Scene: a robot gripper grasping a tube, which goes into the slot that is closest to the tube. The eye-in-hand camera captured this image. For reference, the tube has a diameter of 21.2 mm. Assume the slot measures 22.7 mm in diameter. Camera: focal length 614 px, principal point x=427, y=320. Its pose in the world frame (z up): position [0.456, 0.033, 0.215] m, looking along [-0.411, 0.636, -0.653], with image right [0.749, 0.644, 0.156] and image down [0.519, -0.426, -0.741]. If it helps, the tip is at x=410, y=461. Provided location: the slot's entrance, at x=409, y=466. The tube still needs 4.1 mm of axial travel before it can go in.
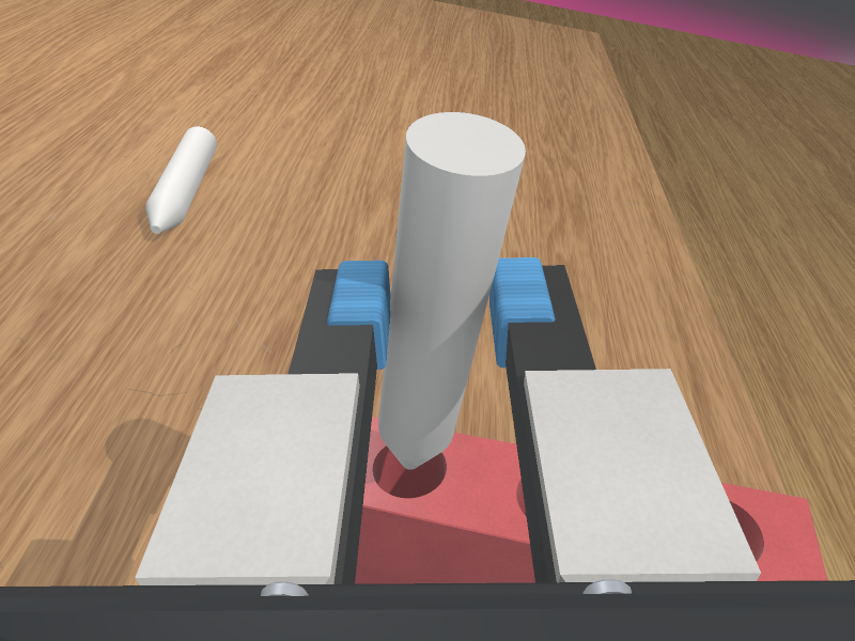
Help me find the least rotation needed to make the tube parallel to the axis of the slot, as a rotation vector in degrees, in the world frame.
[0, -11, -1]
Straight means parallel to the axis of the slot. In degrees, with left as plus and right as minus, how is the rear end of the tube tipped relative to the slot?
-7°
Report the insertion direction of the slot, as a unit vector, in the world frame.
[0.17, 0.08, -0.98]
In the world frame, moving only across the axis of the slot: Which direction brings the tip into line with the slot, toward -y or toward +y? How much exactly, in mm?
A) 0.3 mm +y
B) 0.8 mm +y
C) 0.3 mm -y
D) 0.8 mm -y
B
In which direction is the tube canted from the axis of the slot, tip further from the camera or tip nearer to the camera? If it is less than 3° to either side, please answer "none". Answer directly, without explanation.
further
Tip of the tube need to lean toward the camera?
Yes
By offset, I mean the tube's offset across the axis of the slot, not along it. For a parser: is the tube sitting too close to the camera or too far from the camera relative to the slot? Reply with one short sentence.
It is too close to the camera.
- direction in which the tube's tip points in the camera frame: [-0.11, 0.69, 0.72]
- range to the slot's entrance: 19.3 cm
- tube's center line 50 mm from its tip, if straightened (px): x=401, y=333
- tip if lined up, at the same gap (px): x=408, y=458
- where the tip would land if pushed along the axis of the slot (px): x=410, y=470
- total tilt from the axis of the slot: 11°
